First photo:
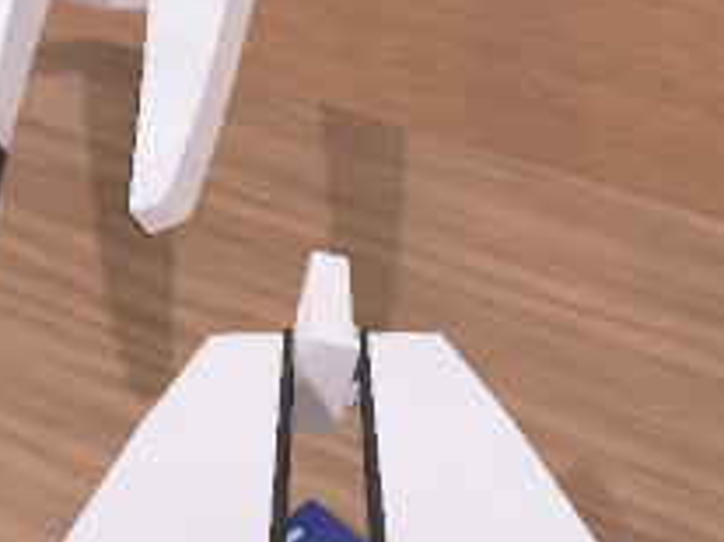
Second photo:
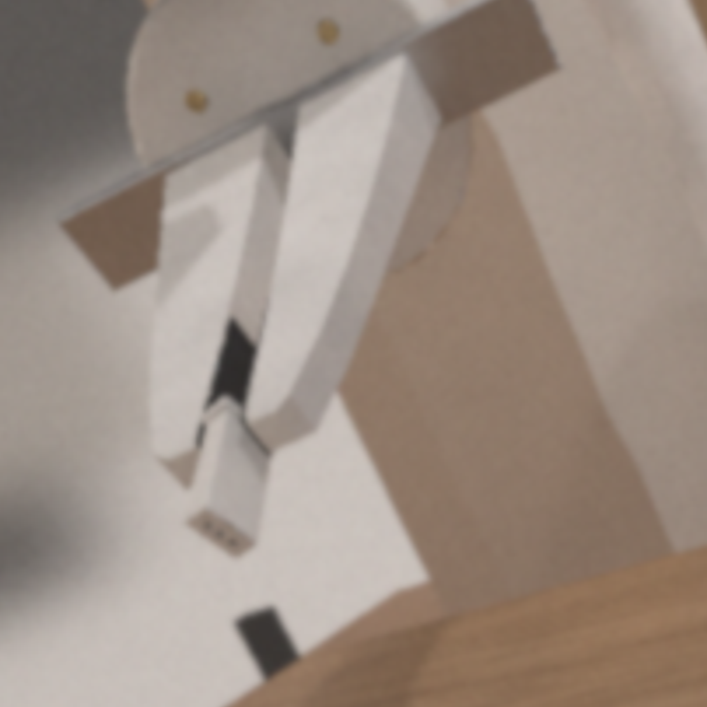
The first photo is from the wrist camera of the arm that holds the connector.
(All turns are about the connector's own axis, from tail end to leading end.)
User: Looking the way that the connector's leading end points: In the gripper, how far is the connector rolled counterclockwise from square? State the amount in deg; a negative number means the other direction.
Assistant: -14
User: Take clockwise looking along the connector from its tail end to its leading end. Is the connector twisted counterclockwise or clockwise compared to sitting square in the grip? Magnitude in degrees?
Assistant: clockwise, 14°
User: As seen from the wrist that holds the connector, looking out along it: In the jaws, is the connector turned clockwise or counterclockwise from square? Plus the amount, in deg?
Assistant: clockwise, 14°
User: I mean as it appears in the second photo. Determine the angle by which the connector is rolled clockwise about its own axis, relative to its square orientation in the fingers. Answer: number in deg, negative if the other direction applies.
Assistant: -14
